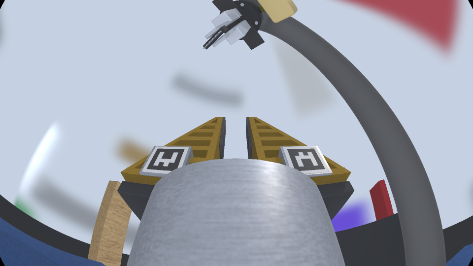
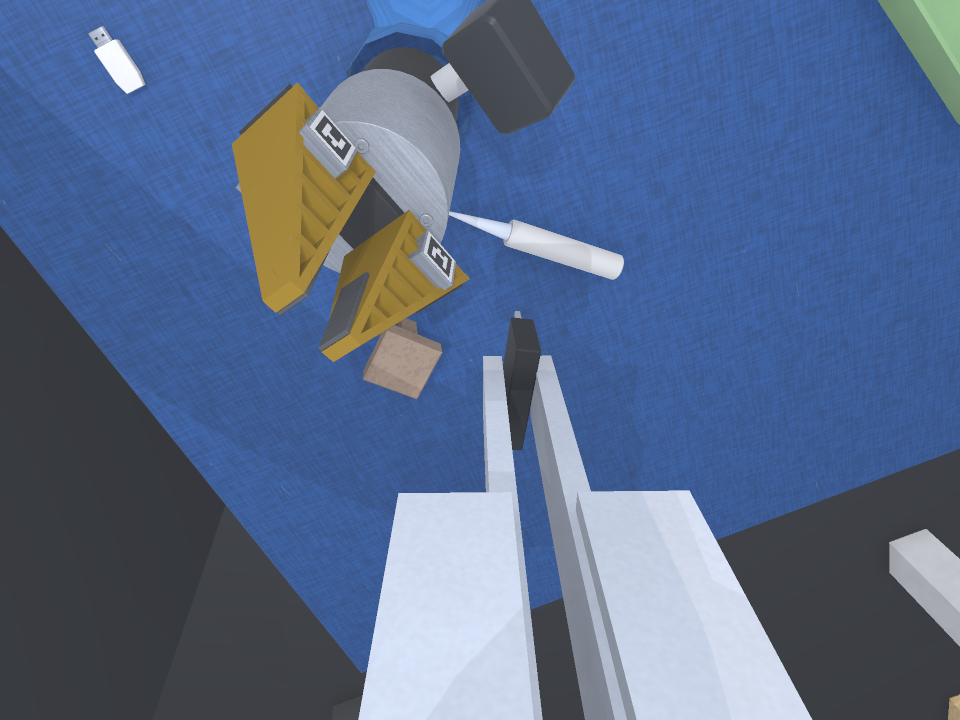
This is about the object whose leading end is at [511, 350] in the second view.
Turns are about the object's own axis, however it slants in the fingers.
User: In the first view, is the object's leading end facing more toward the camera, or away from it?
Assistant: Toward

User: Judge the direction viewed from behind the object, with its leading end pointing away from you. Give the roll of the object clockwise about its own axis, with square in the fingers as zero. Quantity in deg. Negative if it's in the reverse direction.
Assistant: 7
